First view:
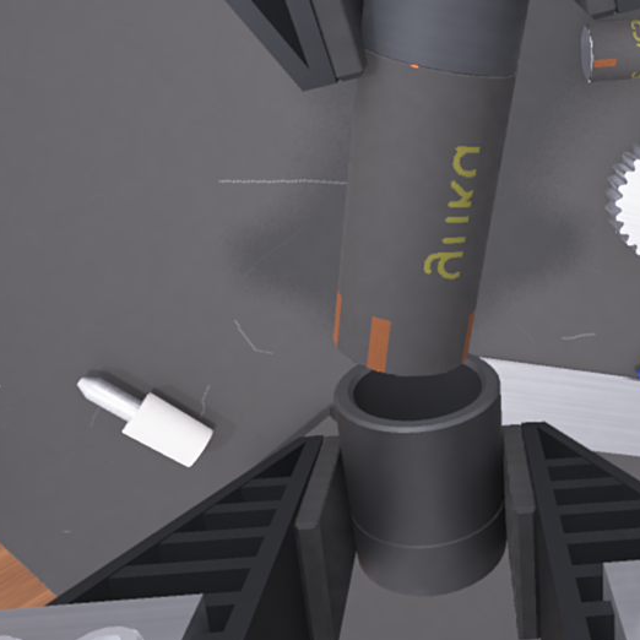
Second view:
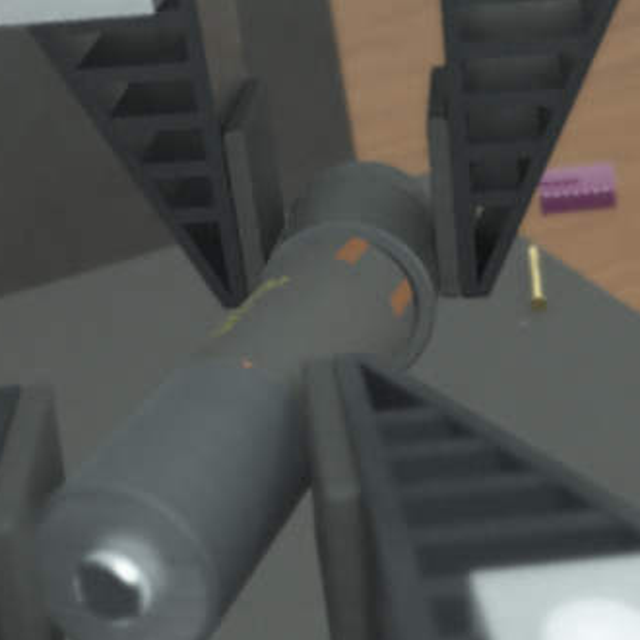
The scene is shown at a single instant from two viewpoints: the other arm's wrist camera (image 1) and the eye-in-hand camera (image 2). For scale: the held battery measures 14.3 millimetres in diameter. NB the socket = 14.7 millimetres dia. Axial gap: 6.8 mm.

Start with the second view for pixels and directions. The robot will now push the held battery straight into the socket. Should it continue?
Not yet. Tilt the held battery's tail end 11 degrees right and 4 degrees to the near side, pivoting on its tip. Move the held battery 3.6 mm to the far side. Then slide it straight in.
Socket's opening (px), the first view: [417, 383]
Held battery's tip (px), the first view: [401, 345]
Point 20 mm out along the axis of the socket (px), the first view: [401, 216]
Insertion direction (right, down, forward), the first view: [0.01, 0.87, 0.49]
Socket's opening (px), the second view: [345, 308]
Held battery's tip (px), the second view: [345, 302]
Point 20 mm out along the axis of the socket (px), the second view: [322, 391]
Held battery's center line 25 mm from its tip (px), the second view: [254, 414]
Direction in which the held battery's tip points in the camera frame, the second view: [0.31, -0.34, 0.89]
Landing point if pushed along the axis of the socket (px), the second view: [352, 277]
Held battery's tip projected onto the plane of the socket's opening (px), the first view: [407, 399]
